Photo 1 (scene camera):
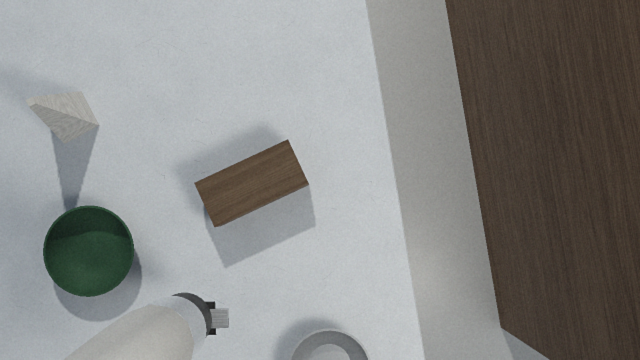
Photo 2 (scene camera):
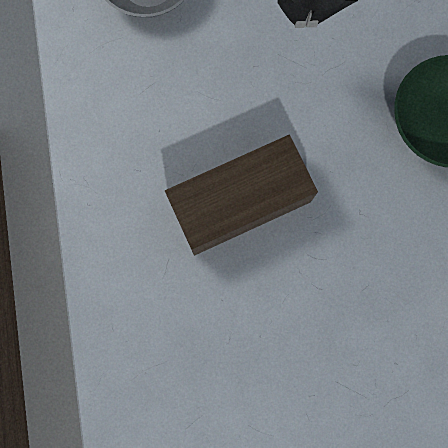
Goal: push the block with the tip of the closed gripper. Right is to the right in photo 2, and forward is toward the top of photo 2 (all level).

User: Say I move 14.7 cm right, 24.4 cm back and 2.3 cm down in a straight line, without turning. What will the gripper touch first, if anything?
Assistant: Nothing
